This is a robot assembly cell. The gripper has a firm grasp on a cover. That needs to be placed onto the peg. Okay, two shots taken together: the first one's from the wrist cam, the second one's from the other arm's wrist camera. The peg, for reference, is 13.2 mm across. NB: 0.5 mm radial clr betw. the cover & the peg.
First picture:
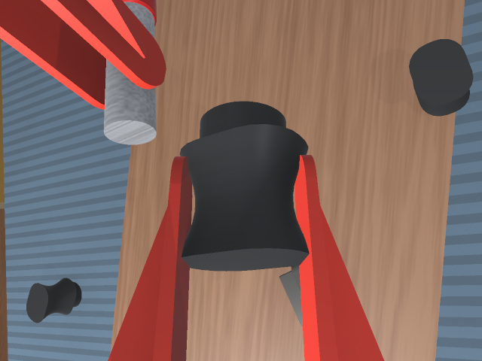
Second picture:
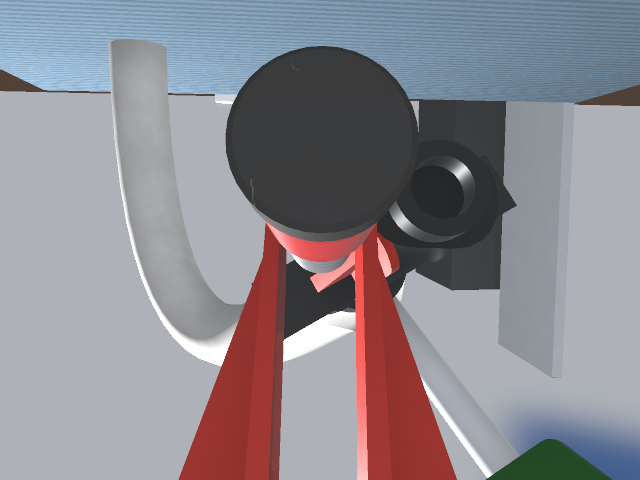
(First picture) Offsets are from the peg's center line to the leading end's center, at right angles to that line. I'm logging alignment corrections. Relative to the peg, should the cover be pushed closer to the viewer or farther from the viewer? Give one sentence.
It should be pushed farther from the viewer.
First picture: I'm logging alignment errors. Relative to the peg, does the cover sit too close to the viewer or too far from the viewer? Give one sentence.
It sits too close to the viewer.
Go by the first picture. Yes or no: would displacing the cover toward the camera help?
No
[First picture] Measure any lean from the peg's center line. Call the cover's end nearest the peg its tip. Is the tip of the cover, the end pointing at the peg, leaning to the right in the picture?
Yes
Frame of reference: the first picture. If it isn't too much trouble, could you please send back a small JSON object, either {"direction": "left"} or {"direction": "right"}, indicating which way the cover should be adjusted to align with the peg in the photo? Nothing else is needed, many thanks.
{"direction": "left"}
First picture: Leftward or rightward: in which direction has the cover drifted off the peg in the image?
Rightward
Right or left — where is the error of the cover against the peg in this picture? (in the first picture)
Right
